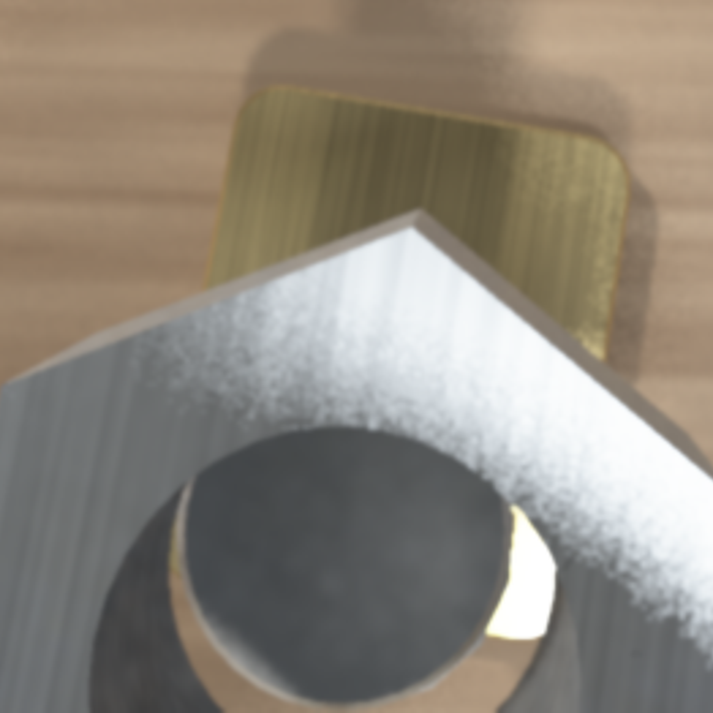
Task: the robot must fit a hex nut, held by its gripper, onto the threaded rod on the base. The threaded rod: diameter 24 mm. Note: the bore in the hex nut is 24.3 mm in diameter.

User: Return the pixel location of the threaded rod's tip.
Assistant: [344, 531]

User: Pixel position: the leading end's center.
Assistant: [361, 562]

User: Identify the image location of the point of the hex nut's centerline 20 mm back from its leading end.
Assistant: [335, 680]

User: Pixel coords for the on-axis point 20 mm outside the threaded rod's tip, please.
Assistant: [316, 631]

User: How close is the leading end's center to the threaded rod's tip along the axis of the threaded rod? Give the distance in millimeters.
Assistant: Unclear from nearly end-on: probably 2 to 13 mm. A look from the side would settle it.

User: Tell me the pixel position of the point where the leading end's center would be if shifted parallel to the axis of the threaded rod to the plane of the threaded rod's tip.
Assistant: [368, 532]

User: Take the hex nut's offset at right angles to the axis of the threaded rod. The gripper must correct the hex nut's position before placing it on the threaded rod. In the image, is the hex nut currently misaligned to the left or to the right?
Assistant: To the right

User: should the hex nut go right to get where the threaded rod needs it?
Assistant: no

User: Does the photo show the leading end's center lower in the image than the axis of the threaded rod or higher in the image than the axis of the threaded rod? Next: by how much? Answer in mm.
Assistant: Lower, 0.1 mm

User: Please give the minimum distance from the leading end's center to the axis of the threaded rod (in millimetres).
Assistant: 1.6 mm
